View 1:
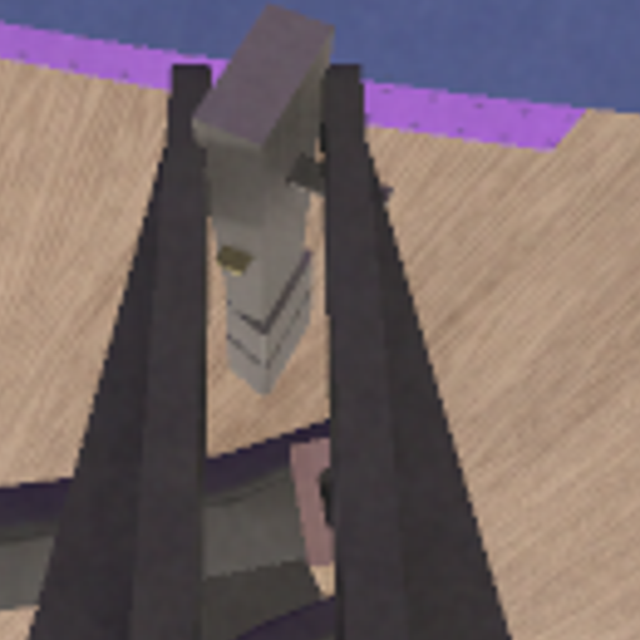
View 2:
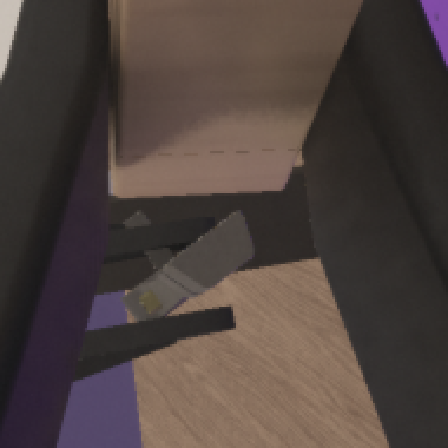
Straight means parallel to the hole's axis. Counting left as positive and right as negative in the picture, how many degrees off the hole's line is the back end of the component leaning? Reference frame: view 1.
-9°
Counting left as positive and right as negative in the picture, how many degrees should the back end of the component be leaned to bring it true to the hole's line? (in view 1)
9°
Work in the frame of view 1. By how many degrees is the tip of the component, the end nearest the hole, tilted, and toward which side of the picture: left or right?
9° to the left
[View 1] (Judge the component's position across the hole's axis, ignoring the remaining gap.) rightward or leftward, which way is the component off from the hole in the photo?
leftward
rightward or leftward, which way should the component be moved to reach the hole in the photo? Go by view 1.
rightward
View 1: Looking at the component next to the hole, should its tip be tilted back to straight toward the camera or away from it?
Its tip should be tilted back toward the camera.
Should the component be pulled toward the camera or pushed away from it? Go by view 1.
pulled
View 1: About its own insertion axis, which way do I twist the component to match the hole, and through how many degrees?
Counterclockwise, through 34 degrees.
